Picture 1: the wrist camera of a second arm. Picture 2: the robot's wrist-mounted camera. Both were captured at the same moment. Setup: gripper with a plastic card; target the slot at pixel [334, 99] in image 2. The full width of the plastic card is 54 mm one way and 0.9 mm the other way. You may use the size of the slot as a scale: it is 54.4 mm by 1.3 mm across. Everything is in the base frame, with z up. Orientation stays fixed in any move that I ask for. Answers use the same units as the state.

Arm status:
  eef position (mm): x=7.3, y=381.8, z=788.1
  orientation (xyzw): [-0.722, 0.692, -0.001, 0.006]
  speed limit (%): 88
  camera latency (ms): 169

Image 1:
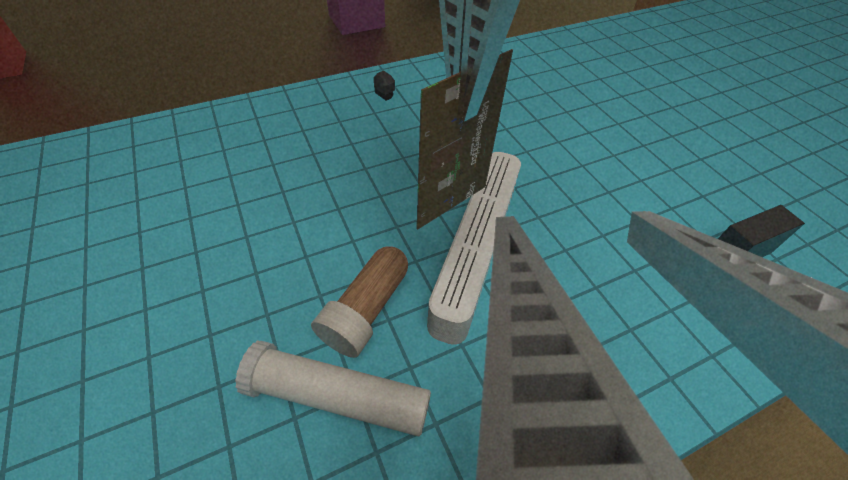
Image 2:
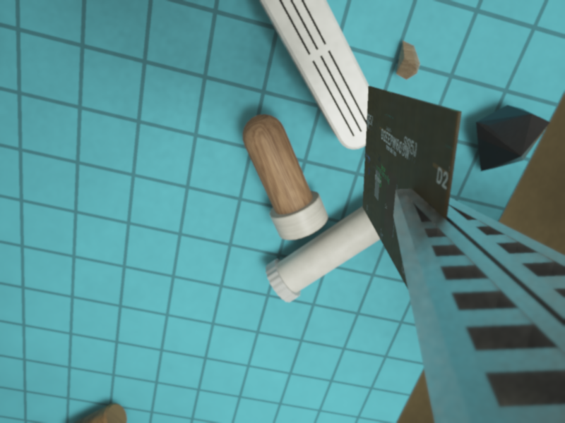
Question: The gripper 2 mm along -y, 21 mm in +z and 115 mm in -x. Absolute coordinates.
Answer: x=-107.7, y=379.8, z=809.1
